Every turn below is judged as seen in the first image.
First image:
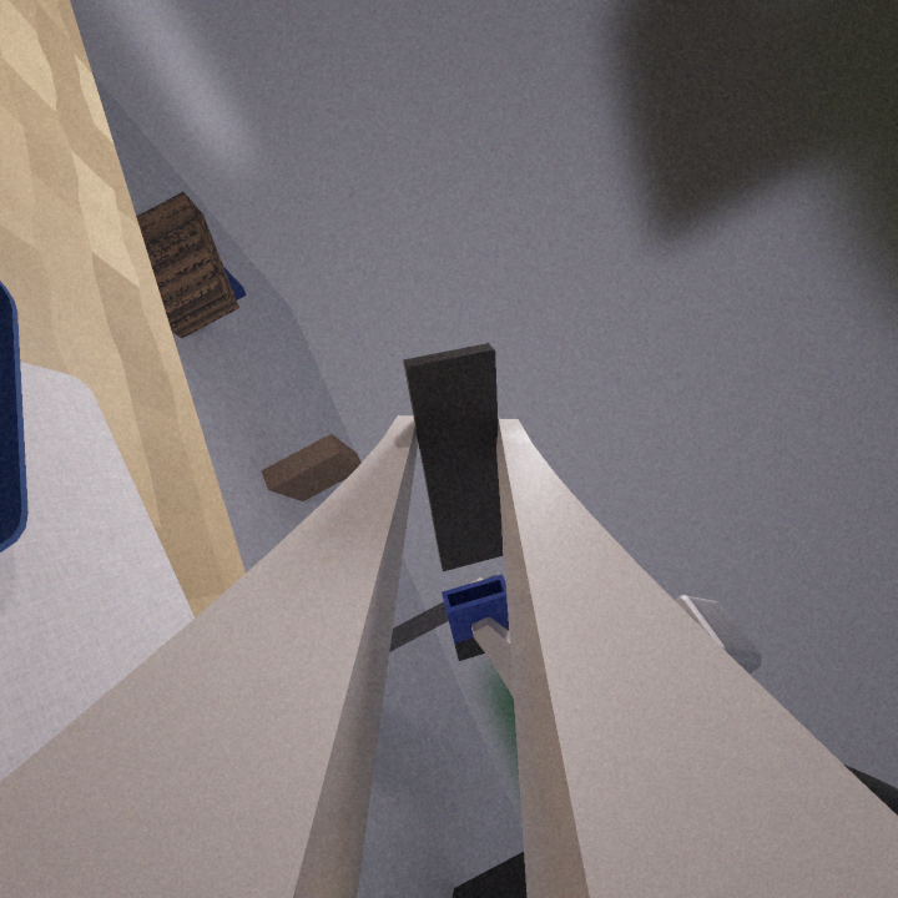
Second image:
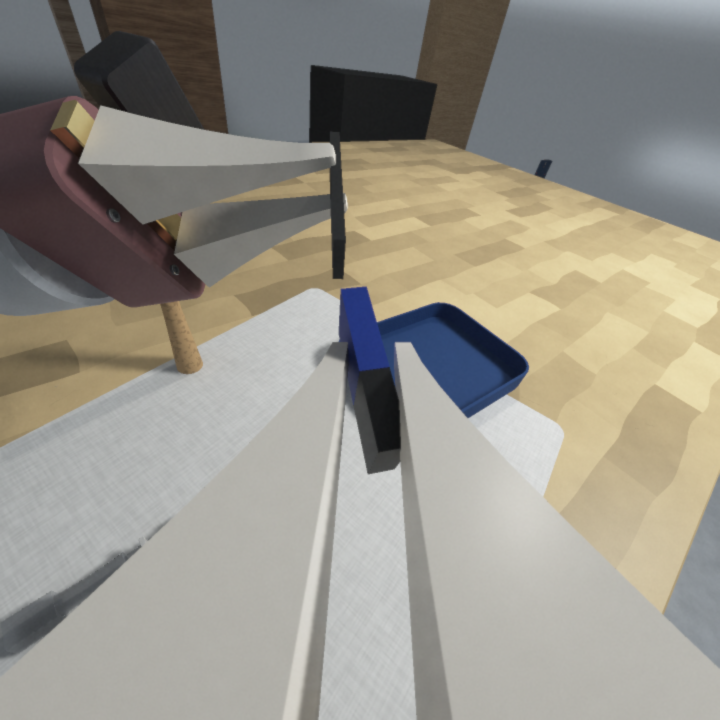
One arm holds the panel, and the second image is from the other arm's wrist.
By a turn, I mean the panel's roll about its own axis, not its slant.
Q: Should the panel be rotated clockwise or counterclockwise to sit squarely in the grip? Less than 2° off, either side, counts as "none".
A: clockwise
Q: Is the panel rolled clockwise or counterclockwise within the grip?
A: counterclockwise
